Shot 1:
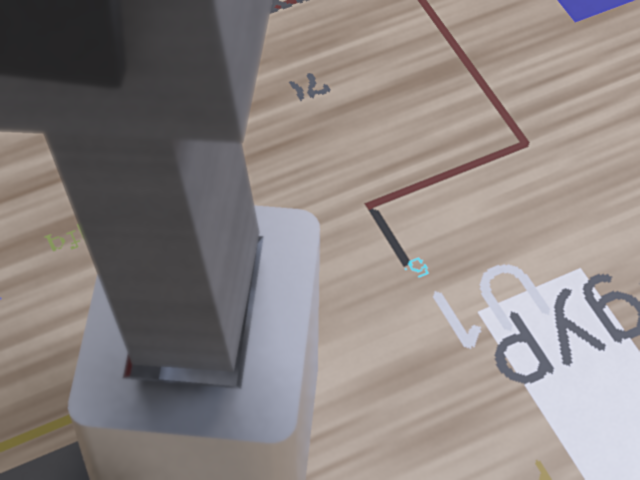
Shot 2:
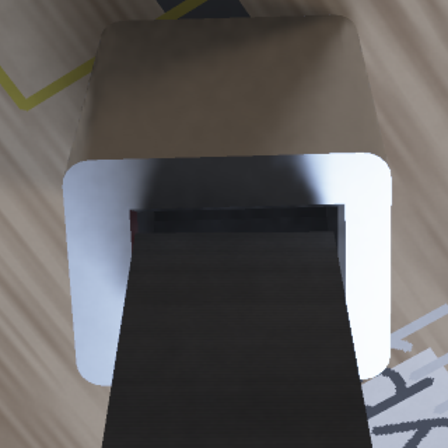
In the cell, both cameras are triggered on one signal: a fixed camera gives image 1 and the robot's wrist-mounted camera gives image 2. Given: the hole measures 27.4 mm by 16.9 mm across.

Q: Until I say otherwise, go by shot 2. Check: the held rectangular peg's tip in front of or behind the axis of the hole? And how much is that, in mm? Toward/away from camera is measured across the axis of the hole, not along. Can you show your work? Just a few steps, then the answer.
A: Shot 2: leading end at [234, 284], hole at [239, 267]
Shot 1: leading end at [198, 299], hole at [195, 304]
Let g be the gap along the axis, d the offset away from shot 2's camera, and s the offset to the right in shot 2
s ≈ -0.6 mm
In shot 2 it looks 2.2 mm out along the axis: 0.54 g + 0.84 d = 2.2
In shot 1 it looks 0.7 mm out along the axis: 0.53 g - 0.24 d + 0.81 s = 0.7
Solving: g = 2.7 mm, d = 0.9 mm
Answer: 0.9 mm behind
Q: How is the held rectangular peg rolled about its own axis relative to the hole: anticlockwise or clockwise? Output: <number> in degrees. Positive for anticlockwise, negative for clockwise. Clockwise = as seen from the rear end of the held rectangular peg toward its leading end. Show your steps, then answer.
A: Across its leading end, its midline runs from [144, 284] to [324, 283]
Matched to the hole, that would run from [144, 286] to [324, 281]
So it's rolled about 2° clockwise
Answer: -2
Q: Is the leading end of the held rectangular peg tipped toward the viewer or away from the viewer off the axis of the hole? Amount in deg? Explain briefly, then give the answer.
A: Leading end at [234, 284]
30 mm back along its center line: [236, 415]
If it were straight, that would be at [233, 436]
The difference has a component of 20.6 px toward the viewer
At about 7.42 px/mm, that's 20.6 / 7.42 = 2.8 mm
Its rear end leans asin(2.8 / 30) = 5° that way, so its leading end points away from the viewer
Answer: 5 degrees away
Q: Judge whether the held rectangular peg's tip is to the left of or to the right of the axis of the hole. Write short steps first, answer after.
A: Leading end at [234, 284], hole at [239, 267]
Gap along the axis ≈ 2.8 mm
Pushed straight in, it lands at [234, 272]
Its miss has a component of 4.7 px to the left
Scale that way ≈ 7.28 px/mm
Offset = 4.7 / 7.28 = 0.6 mm
Answer: left
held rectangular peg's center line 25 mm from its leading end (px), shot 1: [172, 206]
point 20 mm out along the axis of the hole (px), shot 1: [186, 235]
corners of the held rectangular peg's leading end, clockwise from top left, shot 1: [170, 235], [253, 240], [229, 368], [141, 362]
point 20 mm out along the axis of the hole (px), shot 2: [239, 359]
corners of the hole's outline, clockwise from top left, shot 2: [136, 215], [338, 209], [339, 317], [142, 322]
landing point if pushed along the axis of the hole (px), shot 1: [199, 308]
